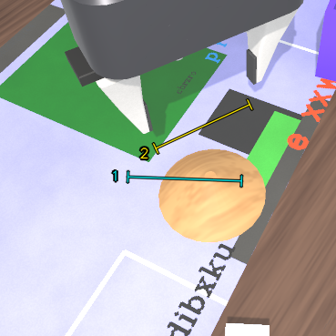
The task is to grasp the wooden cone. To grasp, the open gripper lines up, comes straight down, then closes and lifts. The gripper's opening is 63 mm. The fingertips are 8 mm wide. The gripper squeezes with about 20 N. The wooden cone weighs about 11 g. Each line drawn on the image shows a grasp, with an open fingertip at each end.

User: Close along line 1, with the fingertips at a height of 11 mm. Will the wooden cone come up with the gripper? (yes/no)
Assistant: no
